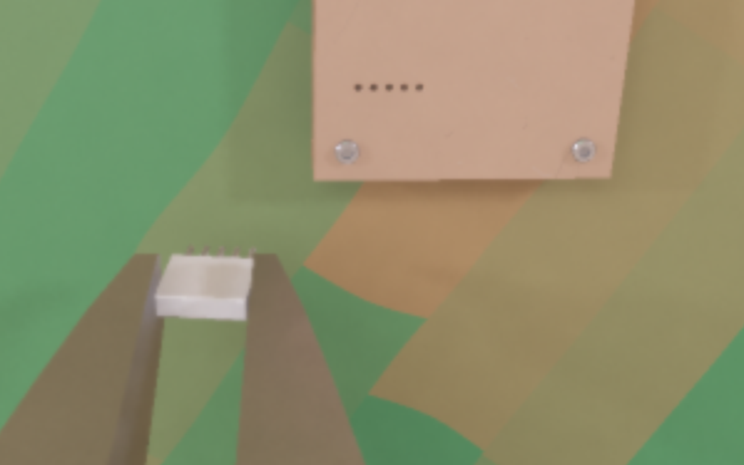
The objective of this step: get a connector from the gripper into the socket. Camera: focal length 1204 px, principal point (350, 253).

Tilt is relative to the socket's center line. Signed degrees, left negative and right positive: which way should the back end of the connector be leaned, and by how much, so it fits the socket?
+7.0°

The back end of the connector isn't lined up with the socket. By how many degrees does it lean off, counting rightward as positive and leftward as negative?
-7.0°

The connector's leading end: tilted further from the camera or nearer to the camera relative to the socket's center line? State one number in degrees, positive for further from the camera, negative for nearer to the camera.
4.0

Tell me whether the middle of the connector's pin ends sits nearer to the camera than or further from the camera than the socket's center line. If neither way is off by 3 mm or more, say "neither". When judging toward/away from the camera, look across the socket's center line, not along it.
Further

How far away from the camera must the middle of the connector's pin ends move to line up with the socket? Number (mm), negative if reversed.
-21.3

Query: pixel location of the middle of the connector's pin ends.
(222, 248)

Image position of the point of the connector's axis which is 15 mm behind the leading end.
(207, 289)

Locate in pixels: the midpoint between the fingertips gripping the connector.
(208, 284)

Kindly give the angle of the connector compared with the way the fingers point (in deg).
9.7

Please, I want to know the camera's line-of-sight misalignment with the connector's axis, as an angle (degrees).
26.2

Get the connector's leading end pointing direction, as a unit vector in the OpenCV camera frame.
[0.05, -0.42, 0.91]

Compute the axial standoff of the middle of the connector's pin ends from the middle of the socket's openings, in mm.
10.6

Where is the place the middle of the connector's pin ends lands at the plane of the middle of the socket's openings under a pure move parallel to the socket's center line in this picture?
(223, 219)

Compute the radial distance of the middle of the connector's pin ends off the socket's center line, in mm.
36.7
